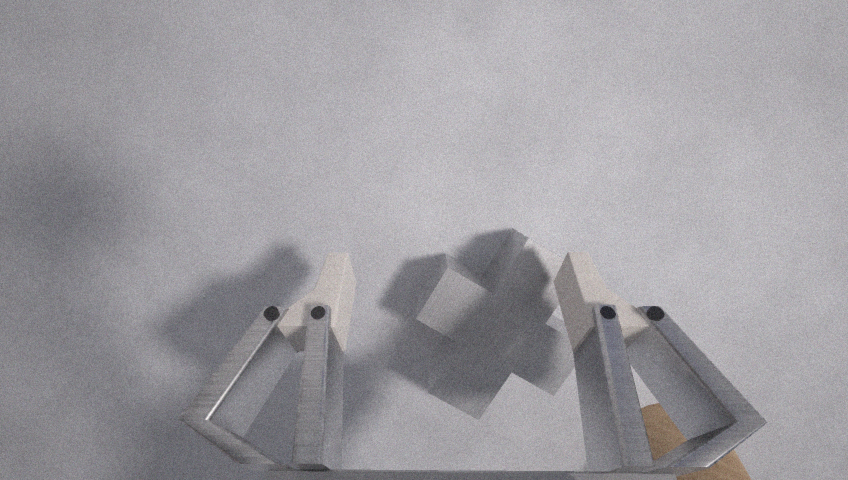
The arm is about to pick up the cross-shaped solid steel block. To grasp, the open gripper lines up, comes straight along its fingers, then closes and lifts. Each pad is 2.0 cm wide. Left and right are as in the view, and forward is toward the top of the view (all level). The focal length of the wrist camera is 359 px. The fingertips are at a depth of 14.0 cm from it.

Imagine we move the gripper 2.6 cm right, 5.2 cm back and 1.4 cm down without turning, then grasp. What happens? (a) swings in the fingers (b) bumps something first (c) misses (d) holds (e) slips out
e

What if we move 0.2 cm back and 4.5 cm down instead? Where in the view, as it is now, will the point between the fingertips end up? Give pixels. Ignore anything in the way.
(449, 250)

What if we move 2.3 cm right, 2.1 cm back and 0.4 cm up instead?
(515, 322)

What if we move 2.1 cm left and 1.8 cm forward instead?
(400, 221)
